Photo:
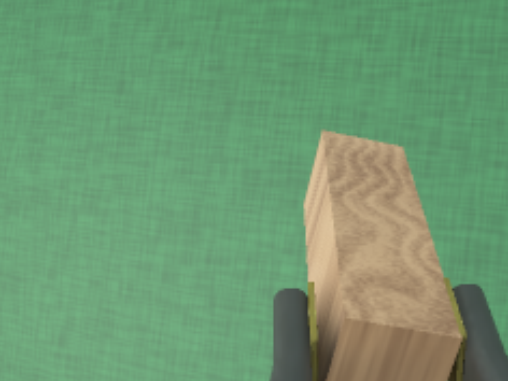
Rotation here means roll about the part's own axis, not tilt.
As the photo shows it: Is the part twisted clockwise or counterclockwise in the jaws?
clockwise
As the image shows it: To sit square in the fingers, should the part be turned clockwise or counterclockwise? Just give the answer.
counterclockwise
